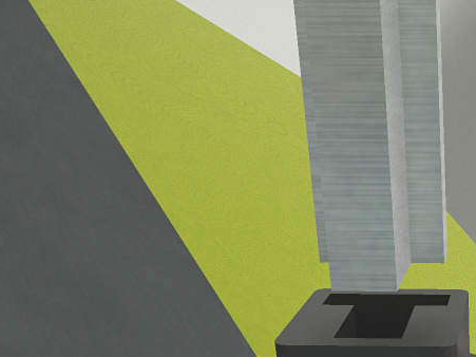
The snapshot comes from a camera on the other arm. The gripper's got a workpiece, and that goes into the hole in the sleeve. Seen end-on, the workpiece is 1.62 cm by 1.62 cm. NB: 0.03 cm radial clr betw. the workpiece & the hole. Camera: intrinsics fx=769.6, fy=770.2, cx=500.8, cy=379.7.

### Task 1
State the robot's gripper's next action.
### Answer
It's lined up and straight, so push it straight in.
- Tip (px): (376, 271)
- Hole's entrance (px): (379, 314)
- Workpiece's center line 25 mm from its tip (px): (361, 53)
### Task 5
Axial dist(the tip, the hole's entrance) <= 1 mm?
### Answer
No
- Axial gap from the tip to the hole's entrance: 5.7 mm
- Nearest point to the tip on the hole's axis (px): (376, 271)
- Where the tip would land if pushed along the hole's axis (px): (379, 314)
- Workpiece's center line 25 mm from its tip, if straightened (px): (361, 53)
